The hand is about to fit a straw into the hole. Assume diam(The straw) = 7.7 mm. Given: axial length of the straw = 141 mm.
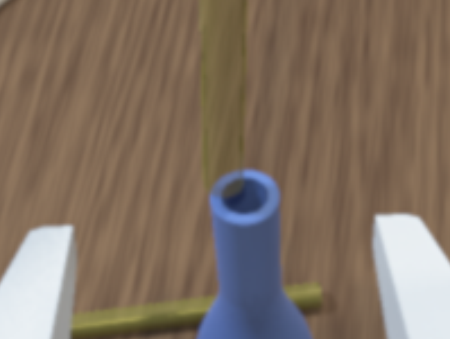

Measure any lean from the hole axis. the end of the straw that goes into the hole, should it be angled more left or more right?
right
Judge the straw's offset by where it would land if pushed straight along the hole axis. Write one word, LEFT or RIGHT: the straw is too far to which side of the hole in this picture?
LEFT
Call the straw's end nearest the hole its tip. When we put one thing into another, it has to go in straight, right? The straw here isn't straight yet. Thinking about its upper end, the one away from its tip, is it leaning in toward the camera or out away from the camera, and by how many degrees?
Out away from the camera, 4.2 degrees.
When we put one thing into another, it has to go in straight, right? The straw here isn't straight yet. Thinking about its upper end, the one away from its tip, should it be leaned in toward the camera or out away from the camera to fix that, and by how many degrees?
In toward the camera, 4.2 degrees.
